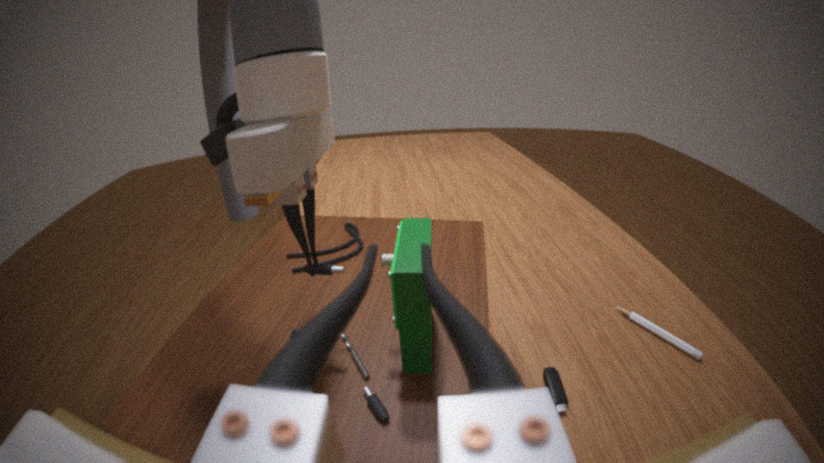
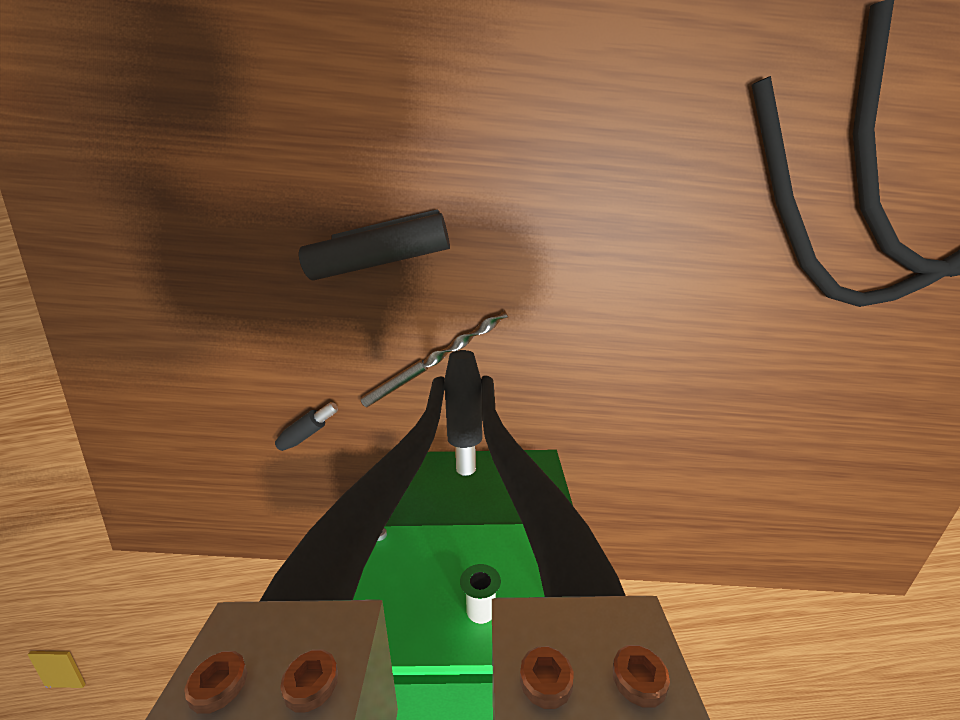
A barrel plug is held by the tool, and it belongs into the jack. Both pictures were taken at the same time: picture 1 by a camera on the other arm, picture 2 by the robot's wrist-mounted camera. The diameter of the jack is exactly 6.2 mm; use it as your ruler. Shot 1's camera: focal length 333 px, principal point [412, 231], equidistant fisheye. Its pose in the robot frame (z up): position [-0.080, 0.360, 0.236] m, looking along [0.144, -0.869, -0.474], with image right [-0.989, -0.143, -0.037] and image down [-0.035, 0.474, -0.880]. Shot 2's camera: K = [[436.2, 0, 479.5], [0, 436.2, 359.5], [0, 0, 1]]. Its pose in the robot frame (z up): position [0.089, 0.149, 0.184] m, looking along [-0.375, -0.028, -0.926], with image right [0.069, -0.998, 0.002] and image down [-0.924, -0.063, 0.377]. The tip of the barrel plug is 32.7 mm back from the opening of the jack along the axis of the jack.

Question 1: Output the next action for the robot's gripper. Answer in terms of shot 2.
Shift the barrel plug 3.1 mm to the right and 8.2 mm toward the viewer. Then slide it straight in.
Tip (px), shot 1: [344, 269]
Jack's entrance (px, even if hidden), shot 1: [382, 259]
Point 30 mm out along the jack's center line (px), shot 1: [346, 259]
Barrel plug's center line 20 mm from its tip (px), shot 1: [321, 269]
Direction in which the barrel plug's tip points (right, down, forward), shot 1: [1.00, -0.01, -0.07]
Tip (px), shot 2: [466, 471]
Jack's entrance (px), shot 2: [480, 580]
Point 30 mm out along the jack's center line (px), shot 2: [478, 498]
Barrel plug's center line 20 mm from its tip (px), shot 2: [463, 408]
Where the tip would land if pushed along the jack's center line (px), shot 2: [469, 558]
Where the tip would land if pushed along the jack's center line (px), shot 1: [382, 270]
